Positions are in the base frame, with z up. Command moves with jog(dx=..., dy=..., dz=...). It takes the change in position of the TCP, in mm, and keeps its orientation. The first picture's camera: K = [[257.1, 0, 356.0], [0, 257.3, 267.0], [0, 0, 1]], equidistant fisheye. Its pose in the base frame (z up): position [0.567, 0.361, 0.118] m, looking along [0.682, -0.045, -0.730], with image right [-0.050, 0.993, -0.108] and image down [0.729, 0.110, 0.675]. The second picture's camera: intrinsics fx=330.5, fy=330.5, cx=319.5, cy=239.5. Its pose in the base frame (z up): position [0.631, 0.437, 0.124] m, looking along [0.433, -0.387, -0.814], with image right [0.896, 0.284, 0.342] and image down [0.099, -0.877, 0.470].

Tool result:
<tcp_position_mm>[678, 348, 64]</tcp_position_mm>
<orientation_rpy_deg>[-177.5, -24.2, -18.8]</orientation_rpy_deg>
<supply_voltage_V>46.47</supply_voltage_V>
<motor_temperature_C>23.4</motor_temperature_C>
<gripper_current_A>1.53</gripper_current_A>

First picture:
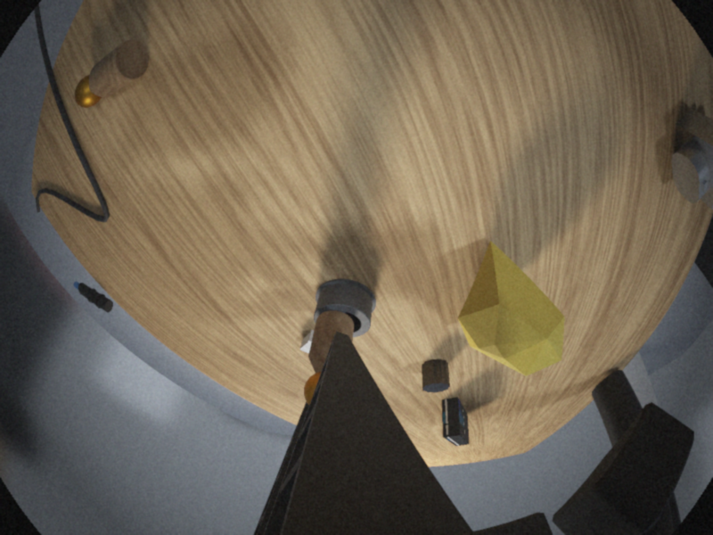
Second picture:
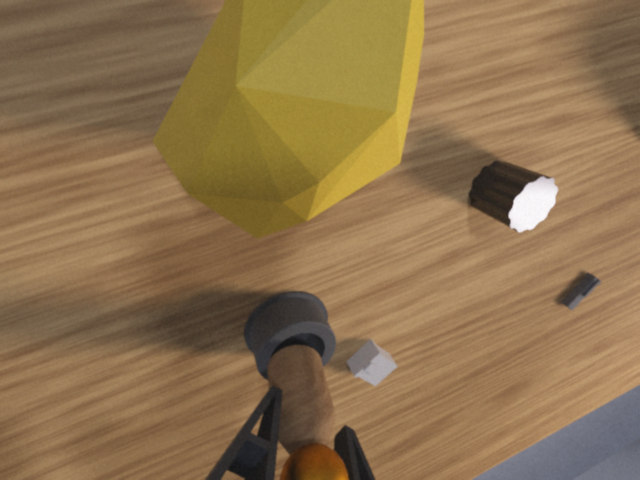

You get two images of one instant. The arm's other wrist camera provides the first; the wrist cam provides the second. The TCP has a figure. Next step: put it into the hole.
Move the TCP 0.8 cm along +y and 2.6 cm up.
jog(dx=0, dy=8, dz=26)

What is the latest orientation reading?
[-177.5, -24.2, -18.8]
